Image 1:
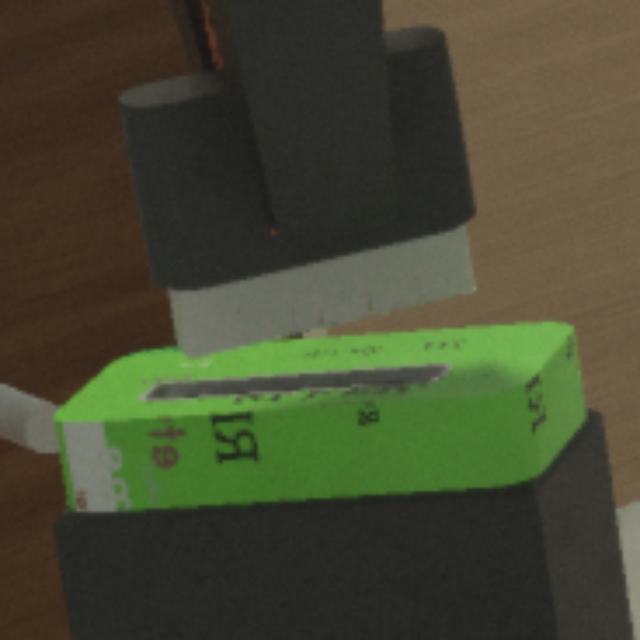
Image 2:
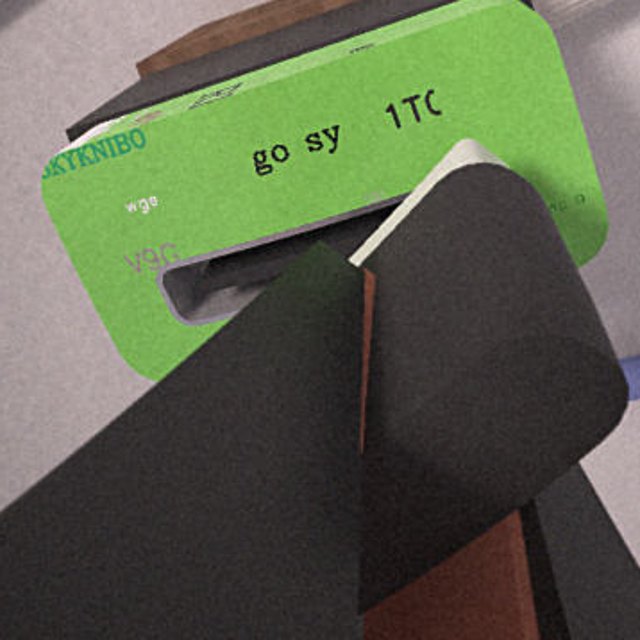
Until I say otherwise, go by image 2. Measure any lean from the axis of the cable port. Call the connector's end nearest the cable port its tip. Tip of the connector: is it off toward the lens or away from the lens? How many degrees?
Toward the lens, 3°

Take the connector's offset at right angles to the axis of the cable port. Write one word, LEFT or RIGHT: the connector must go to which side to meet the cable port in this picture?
LEFT

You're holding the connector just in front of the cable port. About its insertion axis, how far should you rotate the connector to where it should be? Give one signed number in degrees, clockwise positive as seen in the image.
+31°

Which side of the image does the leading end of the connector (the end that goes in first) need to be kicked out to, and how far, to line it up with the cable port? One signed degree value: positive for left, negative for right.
-2°

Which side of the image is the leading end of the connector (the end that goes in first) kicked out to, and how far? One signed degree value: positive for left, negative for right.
2°

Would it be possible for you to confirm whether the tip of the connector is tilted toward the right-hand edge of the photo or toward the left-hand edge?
It is tilted toward the left-hand edge.

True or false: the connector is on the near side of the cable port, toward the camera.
True
